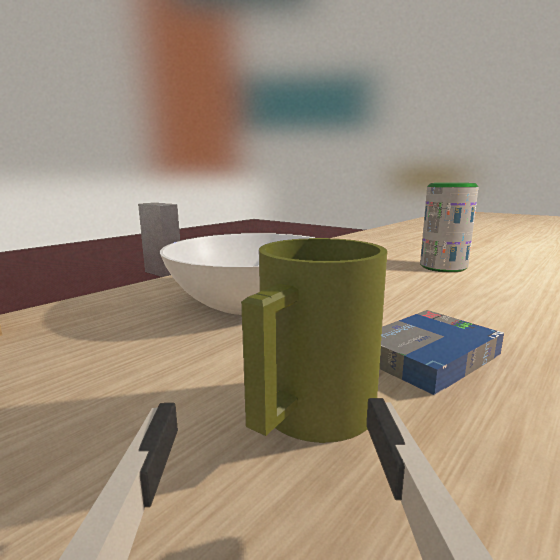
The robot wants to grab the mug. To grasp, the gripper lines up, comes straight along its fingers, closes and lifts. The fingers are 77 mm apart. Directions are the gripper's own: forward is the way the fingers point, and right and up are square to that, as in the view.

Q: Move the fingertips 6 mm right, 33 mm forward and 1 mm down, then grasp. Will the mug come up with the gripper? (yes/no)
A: yes
